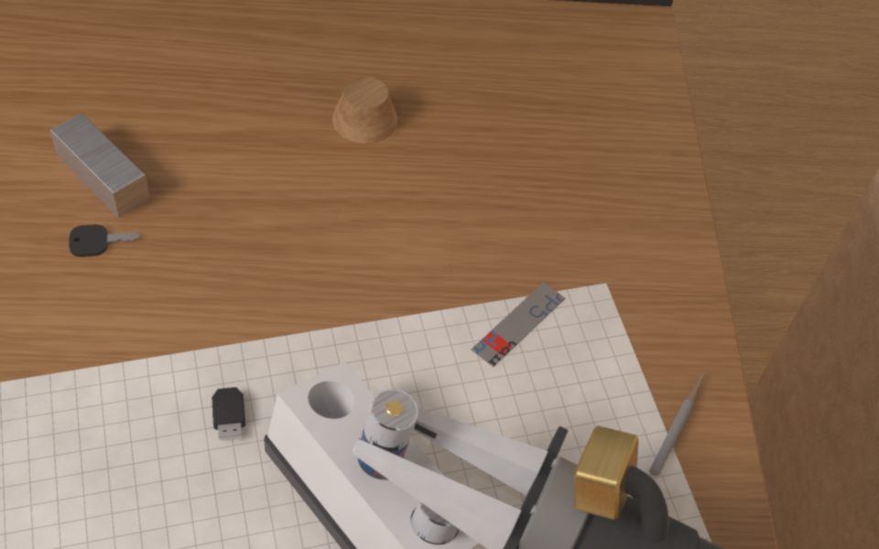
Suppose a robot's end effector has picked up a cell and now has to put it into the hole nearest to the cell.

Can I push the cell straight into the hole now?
No. Tilt the cell's tail end 6 degrees away from the viewer, pivoting on its tip. Shift the cell 1.5 mm to the right and 4.6 mm away from the viewer. Then guide it straight in.

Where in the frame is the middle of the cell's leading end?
[379, 455]

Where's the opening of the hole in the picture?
[381, 459]

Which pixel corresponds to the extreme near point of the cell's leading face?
[373, 474]

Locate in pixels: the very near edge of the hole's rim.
[374, 478]

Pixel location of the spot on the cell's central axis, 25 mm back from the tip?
[386, 433]

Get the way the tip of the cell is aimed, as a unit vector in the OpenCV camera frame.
[-0.19, 0.62, 0.76]

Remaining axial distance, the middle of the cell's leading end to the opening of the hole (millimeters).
8.7 mm

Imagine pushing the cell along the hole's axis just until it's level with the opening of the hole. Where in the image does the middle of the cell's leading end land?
[376, 464]
